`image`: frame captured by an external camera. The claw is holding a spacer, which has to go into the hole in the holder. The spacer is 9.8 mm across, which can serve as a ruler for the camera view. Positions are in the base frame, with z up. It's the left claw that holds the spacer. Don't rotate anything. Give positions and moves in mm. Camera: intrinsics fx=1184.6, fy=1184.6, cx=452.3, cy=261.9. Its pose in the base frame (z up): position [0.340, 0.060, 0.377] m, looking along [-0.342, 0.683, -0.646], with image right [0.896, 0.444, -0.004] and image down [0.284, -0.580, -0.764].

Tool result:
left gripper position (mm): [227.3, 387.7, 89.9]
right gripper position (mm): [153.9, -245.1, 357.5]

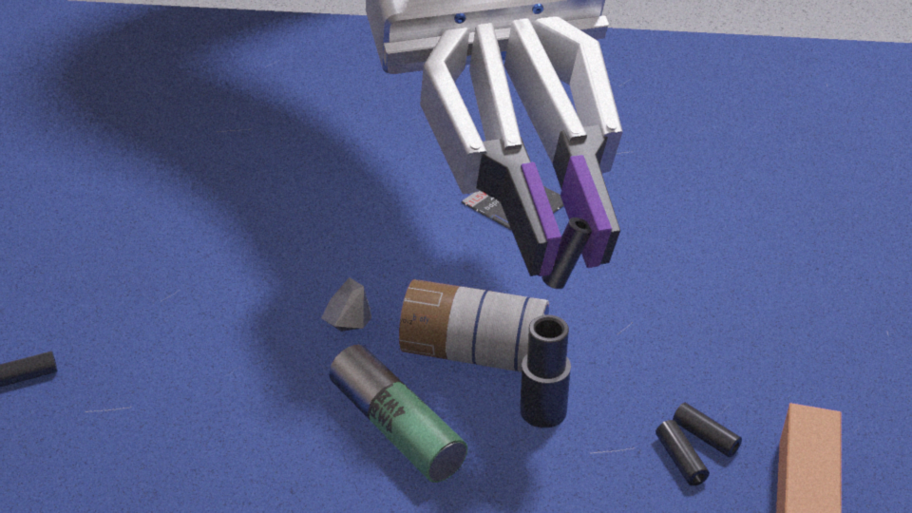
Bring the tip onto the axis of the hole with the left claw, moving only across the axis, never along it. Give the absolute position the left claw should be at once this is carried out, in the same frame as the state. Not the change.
[227.2, 386.5, 89.9]
